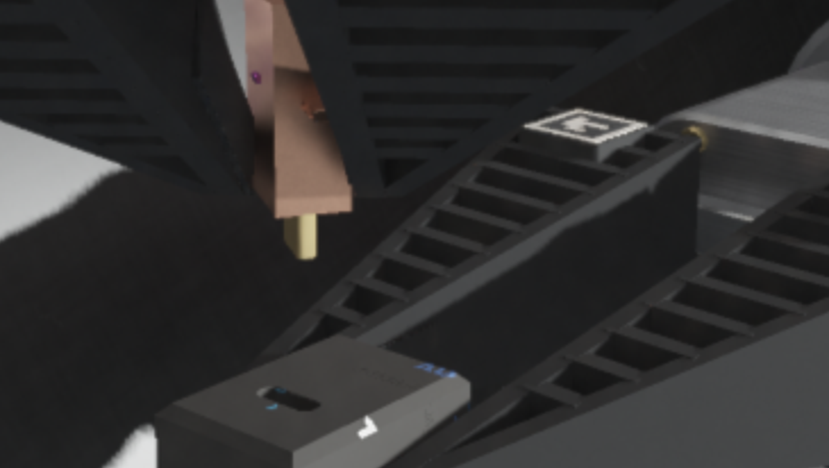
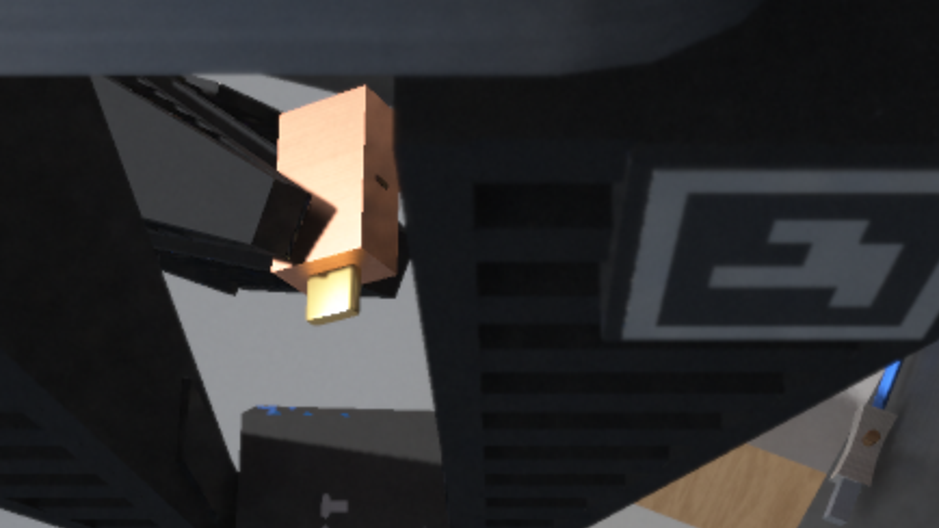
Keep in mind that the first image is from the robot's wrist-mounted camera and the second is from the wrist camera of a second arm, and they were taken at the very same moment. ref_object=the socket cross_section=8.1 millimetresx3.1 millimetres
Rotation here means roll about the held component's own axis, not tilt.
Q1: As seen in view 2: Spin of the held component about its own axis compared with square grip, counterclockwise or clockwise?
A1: clockwise

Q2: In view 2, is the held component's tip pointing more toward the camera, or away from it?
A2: toward

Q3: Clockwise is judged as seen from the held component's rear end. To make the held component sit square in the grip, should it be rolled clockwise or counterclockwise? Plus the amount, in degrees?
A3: clockwise, 20.0 degrees
